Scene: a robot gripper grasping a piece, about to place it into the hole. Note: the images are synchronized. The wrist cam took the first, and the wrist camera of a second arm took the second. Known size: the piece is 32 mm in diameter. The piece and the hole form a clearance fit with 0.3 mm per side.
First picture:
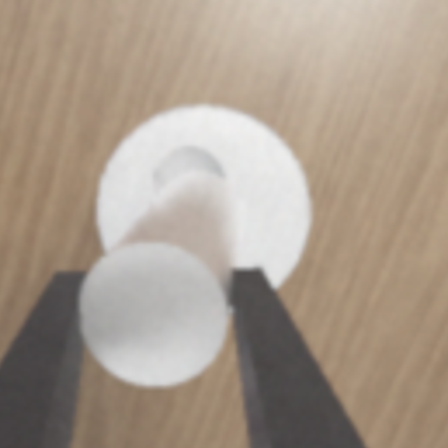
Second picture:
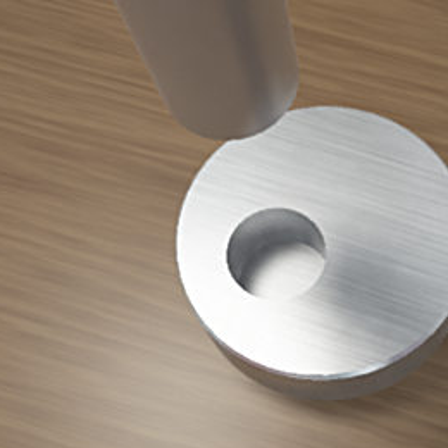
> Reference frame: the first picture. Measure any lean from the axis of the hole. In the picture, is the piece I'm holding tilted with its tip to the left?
No
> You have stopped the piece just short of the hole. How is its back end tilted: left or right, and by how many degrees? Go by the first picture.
Left, 4°
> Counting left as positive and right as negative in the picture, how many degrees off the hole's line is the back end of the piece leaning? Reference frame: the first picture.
4°
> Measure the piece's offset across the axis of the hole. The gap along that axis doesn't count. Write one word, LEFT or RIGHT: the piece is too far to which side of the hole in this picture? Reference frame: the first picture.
RIGHT
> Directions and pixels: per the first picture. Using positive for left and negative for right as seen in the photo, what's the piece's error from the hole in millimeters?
-7.0 mm
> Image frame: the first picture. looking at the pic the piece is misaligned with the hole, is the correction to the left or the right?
to the left
